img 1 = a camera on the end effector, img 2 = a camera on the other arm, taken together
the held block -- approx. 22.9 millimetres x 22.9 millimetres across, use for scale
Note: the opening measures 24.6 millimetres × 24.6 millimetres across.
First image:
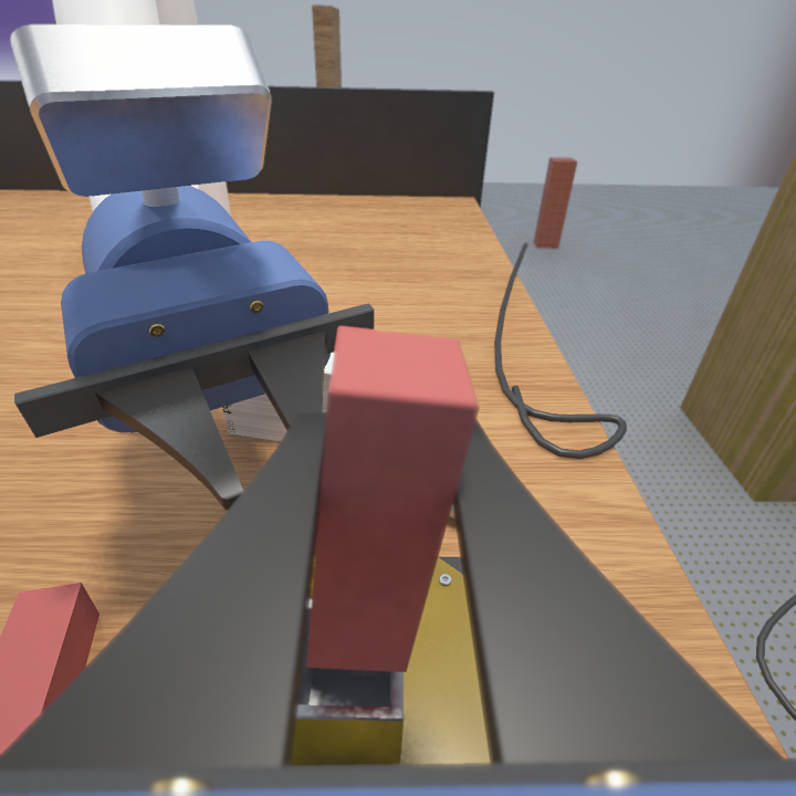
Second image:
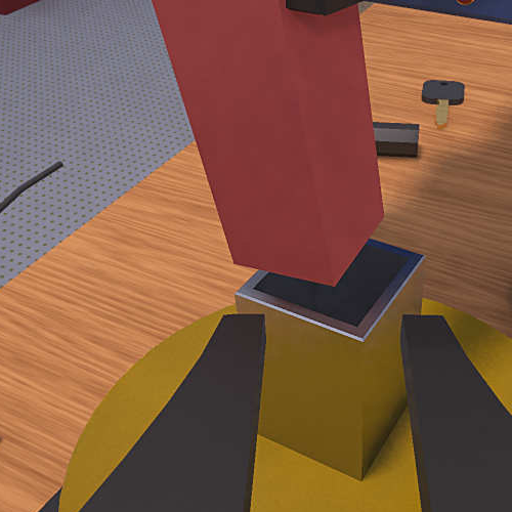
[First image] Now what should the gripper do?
Tilt the held block's top 7 degrees to the left and 3 degrees toward the viewer, pivoting on its tip. Shift the held block 4 mm to the left and 2 mm toward the viewer. Then guide it straight in.
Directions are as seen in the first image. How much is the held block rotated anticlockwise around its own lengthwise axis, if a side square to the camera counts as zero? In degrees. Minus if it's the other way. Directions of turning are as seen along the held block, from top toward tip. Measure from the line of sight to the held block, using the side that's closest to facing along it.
7
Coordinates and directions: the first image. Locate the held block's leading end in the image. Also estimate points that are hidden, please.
(358, 625)
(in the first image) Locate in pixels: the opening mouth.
(344, 653)
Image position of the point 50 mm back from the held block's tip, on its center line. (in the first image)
(383, 472)
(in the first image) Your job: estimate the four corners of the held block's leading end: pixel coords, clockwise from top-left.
(317, 584), (400, 589), (403, 671), (308, 666)
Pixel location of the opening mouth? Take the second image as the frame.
(332, 273)
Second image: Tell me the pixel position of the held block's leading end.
(310, 241)
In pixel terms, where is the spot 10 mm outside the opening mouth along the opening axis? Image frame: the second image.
(331, 235)
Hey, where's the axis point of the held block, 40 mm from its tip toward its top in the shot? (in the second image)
(270, 52)
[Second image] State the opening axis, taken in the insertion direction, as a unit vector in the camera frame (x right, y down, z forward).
[0.01, 0.75, 0.66]
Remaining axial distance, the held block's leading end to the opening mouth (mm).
9 mm
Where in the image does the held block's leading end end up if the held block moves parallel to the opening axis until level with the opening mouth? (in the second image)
(312, 275)
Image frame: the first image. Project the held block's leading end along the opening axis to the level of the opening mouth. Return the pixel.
(358, 643)
